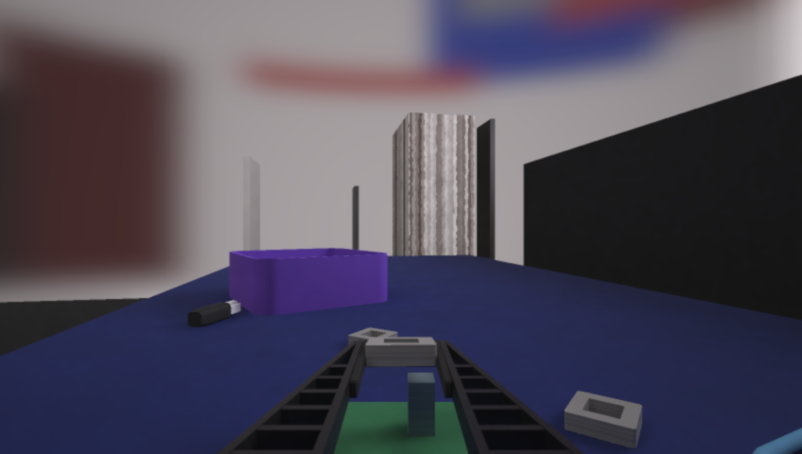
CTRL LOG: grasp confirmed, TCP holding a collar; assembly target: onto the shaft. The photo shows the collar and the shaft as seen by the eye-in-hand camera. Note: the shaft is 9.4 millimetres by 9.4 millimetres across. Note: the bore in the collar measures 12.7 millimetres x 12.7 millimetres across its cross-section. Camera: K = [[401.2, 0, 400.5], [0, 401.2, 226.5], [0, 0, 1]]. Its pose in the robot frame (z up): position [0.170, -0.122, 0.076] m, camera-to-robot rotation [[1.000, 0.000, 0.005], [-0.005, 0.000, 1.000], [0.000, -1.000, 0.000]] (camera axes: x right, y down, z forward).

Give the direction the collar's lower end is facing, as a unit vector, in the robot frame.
[0.00, -0.16, -0.99]
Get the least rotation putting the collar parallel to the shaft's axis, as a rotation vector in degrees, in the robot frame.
[9, 0, 0]
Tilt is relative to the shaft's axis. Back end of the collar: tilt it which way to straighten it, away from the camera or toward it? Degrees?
Toward the camera, 9.3°
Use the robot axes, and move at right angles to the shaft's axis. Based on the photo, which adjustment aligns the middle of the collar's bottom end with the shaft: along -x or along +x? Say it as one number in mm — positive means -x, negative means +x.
-7.1
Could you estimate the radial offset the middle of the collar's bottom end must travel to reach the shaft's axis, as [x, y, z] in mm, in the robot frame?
[7.1, 2.4, 0.0]
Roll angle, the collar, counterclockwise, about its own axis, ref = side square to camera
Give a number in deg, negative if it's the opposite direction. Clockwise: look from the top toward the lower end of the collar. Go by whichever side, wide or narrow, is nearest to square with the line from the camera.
-0.1
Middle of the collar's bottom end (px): (401, 361)
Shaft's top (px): (420, 377)
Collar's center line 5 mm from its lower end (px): (400, 346)
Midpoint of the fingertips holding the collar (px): (400, 346)
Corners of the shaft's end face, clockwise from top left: (407, 372), (432, 372), (435, 382), (407, 382)
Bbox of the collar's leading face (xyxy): [364, 355, 437, 367]
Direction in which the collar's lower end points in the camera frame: [0.01, 0.99, -0.16]
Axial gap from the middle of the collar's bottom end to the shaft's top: 6.6 mm
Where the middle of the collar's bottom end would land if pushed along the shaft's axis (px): (401, 379)
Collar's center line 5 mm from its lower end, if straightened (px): (401, 347)
